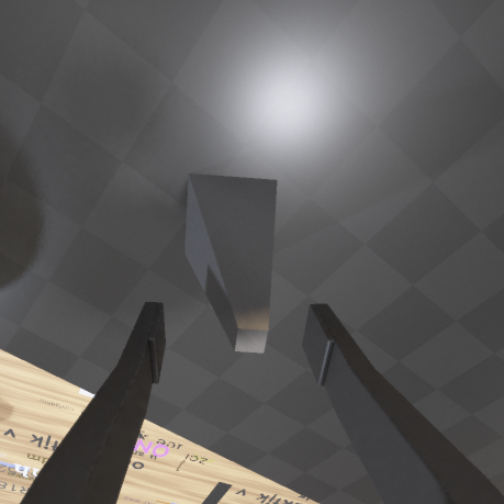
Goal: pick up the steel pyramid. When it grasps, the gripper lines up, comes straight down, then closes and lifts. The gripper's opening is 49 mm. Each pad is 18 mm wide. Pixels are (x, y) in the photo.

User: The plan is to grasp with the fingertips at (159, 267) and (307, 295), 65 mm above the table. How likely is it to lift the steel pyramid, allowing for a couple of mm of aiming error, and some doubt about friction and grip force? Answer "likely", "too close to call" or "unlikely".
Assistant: likely
